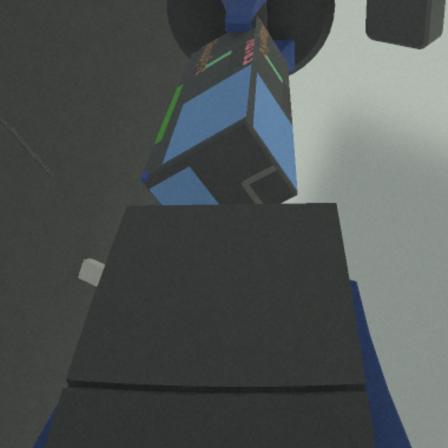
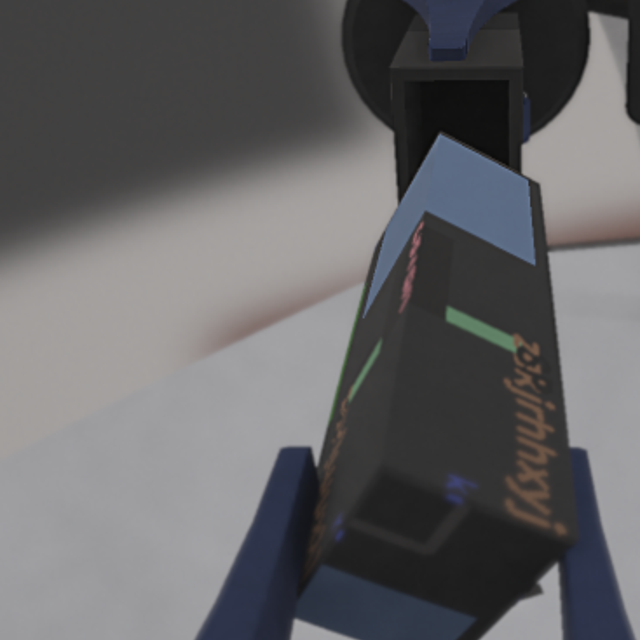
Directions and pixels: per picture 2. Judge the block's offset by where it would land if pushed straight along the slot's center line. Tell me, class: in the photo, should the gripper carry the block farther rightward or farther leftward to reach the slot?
It should carry it farther leftward.
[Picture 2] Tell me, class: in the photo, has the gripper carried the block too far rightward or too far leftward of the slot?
It has carried it too far rightward.
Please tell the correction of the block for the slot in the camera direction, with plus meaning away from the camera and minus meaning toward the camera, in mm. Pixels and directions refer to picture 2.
-4.4 mm
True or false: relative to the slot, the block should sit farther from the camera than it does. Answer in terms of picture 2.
False
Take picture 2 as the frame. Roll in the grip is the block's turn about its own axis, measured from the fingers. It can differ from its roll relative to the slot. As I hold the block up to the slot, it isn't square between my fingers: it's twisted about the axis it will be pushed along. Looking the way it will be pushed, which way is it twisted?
Clockwise
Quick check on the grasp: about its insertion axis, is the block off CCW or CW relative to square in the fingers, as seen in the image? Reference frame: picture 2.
CW
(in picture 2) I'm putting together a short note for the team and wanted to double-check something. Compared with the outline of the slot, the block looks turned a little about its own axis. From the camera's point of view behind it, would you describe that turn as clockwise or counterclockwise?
Clockwise
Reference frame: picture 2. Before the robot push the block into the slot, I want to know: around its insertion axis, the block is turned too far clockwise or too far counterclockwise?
Too far clockwise
